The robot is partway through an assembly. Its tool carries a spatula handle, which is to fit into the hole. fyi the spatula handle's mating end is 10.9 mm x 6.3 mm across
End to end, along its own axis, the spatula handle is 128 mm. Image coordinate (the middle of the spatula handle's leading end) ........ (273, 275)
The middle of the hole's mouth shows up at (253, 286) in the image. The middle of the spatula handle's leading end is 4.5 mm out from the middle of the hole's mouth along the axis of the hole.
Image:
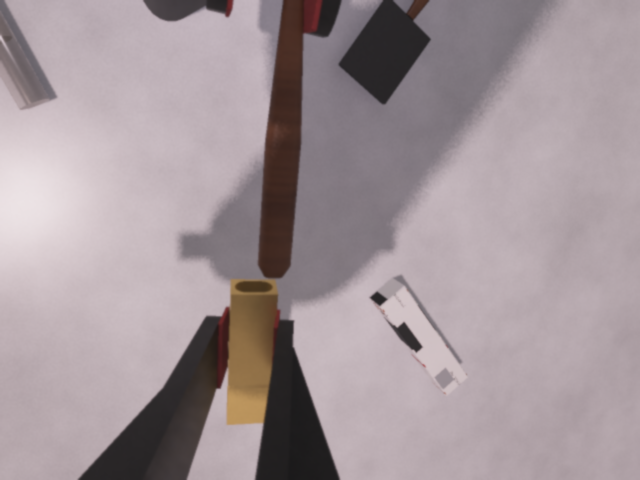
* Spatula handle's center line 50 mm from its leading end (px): (284, 121)
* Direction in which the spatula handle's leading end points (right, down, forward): [-0.10, 0.93, 0.35]
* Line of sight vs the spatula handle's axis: 64°
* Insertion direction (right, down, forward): [-0.10, 0.92, 0.37]
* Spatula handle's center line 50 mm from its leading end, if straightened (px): (283, 121)
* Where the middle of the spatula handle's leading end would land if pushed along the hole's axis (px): (272, 287)

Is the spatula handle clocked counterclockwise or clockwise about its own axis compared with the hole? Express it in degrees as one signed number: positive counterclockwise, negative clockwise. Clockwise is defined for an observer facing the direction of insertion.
0
